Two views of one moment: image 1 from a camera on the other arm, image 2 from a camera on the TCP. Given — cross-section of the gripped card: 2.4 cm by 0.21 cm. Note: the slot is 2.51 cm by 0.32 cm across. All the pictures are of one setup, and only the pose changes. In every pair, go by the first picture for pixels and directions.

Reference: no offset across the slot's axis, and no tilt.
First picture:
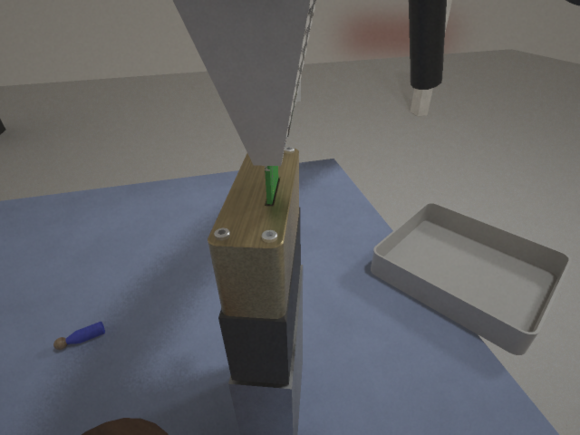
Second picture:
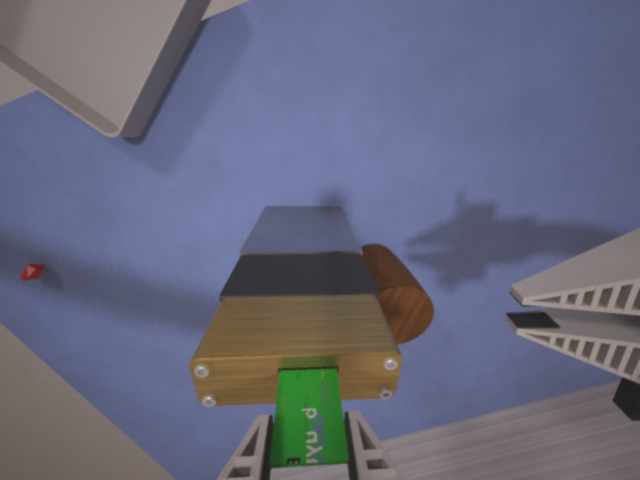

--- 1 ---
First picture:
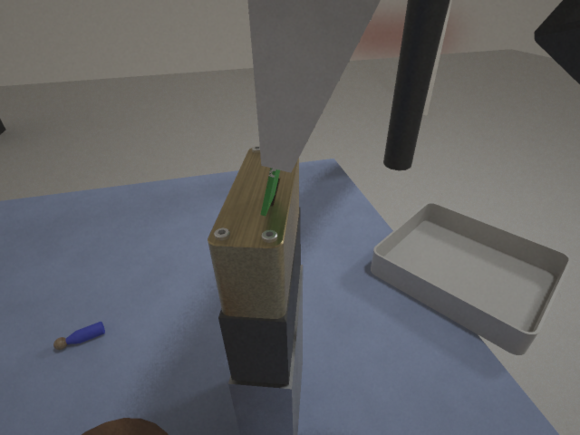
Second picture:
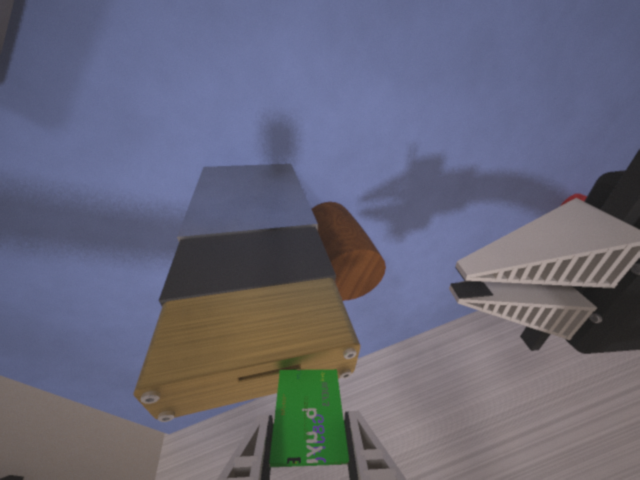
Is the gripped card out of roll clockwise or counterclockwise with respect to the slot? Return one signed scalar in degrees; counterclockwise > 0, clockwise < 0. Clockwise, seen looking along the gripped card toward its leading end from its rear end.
-1.9
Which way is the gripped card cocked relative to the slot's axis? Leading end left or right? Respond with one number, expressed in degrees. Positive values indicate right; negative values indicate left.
-14.8
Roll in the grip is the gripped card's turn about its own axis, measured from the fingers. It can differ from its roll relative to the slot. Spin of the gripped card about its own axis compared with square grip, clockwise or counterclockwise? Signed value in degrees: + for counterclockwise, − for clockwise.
-1.9
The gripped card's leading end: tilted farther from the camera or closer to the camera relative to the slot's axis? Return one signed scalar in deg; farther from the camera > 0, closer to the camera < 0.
-9.0
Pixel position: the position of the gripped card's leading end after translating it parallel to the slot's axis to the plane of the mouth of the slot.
(268, 209)

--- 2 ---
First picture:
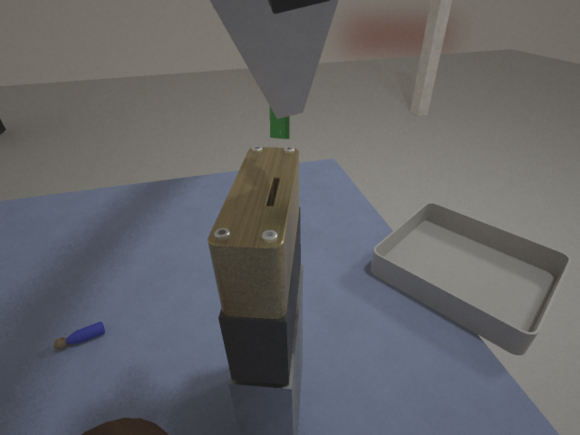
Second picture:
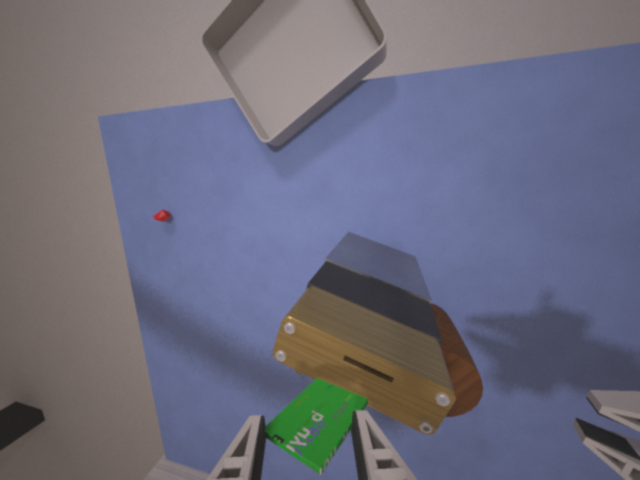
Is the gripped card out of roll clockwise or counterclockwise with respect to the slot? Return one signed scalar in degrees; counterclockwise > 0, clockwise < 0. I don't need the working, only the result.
23.7
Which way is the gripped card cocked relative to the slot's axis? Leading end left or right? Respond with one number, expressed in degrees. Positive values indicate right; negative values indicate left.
-2.0
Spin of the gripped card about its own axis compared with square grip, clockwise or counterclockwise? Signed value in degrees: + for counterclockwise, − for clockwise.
2.7
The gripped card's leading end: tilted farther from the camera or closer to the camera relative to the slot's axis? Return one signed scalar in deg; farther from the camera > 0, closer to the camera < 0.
-20.5
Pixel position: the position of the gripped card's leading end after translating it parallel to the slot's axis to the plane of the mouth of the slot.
(280, 179)
